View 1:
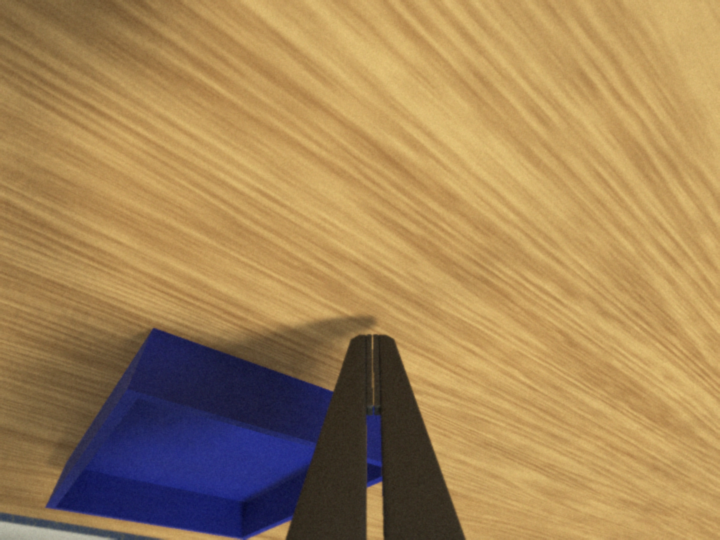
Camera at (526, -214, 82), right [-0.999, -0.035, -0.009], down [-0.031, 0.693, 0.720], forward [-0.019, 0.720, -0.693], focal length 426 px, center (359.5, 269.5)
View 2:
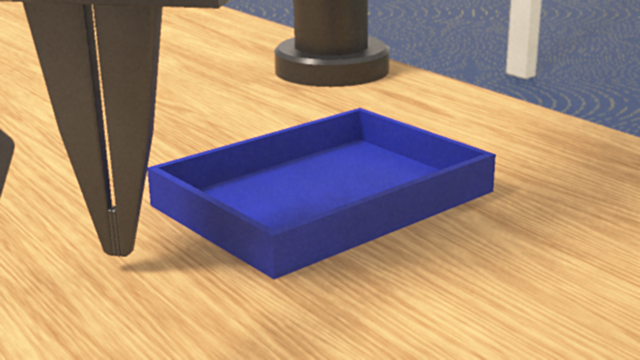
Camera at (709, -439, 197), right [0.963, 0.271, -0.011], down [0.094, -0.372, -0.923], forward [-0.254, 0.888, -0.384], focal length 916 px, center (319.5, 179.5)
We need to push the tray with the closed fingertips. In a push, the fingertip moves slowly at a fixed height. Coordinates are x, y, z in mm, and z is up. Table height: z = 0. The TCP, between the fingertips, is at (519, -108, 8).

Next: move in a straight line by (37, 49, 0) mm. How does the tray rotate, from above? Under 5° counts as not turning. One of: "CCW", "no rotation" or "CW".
no rotation

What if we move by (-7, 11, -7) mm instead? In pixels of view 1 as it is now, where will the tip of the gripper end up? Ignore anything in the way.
(392, 341)

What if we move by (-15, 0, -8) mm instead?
(419, 319)

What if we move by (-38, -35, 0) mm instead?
(535, 260)

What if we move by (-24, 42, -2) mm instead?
(431, 401)

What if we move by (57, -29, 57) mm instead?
(15, 529)

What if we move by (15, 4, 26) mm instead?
(316, 430)
